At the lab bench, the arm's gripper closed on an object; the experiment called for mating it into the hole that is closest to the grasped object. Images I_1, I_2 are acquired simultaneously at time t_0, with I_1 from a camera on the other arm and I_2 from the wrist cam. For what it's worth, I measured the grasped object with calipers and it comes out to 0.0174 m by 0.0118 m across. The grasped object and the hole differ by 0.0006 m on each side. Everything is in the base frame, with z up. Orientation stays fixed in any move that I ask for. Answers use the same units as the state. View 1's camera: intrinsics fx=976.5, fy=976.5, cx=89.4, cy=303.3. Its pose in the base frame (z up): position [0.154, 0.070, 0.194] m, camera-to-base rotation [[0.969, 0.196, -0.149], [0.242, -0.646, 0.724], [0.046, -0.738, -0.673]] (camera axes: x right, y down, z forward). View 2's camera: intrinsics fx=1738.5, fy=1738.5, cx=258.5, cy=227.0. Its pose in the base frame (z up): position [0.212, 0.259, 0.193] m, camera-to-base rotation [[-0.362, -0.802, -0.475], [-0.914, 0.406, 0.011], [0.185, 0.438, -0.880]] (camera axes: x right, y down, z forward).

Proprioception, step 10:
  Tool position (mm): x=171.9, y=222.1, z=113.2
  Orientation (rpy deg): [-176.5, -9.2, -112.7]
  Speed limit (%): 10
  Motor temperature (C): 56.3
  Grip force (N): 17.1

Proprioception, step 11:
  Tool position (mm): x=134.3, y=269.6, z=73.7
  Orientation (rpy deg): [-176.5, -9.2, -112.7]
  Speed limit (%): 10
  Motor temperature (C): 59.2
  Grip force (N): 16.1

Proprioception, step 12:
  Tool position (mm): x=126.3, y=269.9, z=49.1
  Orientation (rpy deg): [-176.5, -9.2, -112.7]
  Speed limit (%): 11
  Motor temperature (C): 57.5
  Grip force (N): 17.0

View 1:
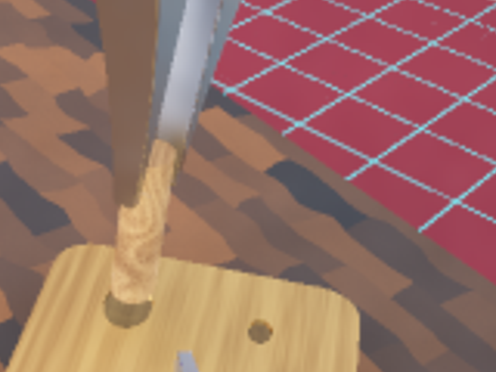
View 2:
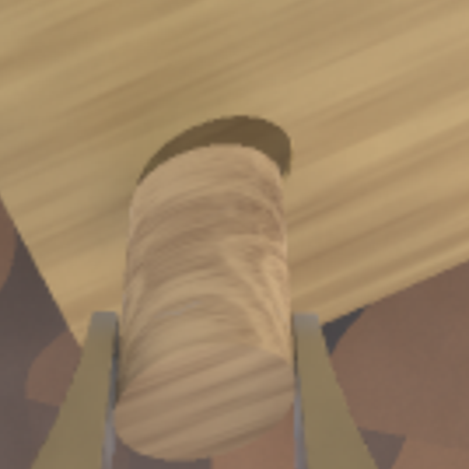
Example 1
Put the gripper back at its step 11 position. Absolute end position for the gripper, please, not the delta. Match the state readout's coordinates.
x=134.3, y=269.6, z=73.7
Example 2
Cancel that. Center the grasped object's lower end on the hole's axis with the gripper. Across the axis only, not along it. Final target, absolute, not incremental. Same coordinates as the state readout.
x=125.7, y=268.0, z=49.1
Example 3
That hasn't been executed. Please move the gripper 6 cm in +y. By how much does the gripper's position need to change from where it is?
x=0.0, y=60.0, z=0.0
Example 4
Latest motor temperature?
57.5 C
